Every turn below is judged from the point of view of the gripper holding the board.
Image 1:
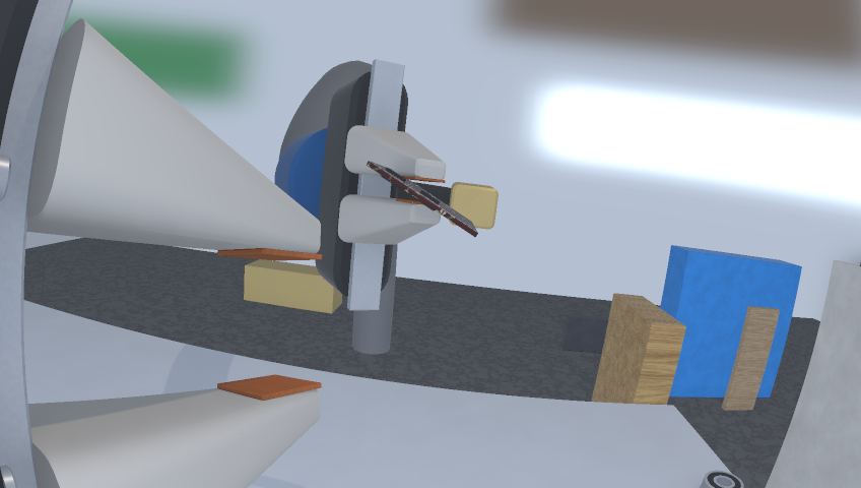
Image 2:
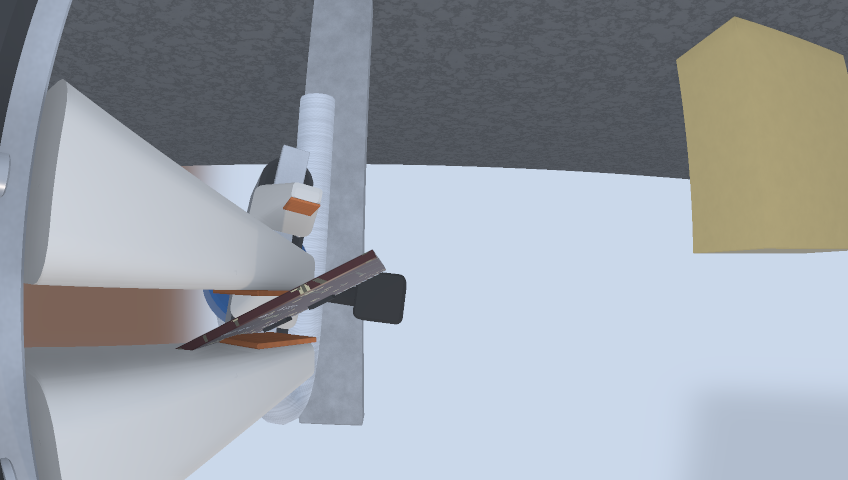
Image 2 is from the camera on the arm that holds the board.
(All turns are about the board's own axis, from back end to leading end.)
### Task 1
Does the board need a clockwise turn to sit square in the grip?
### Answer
yes
